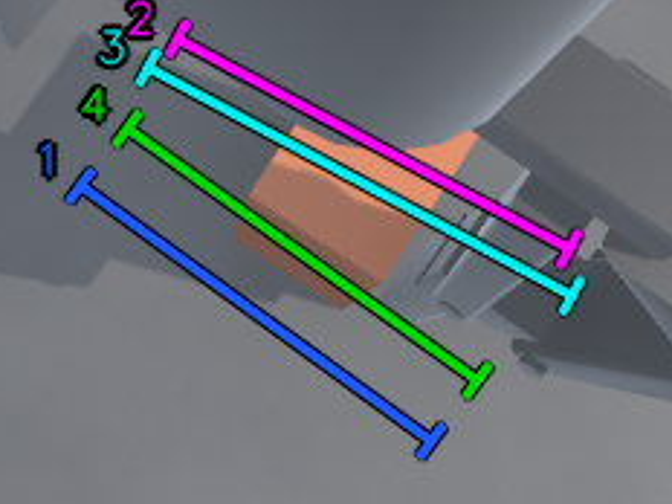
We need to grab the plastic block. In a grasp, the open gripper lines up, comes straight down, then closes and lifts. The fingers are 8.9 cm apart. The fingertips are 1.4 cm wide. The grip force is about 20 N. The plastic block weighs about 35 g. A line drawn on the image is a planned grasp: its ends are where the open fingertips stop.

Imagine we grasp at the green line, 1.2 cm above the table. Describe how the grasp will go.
It's held firmly, and lifts cleanly.
